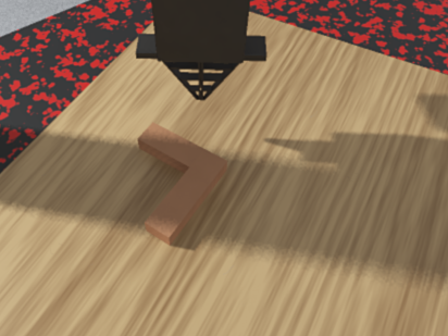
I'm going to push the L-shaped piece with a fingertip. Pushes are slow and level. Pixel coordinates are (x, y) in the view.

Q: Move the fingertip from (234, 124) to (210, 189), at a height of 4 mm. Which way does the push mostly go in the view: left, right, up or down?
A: down

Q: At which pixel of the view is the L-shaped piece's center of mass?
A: (181, 175)

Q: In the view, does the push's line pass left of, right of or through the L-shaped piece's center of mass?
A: Right of it

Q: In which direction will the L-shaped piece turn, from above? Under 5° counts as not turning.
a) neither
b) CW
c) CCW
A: b
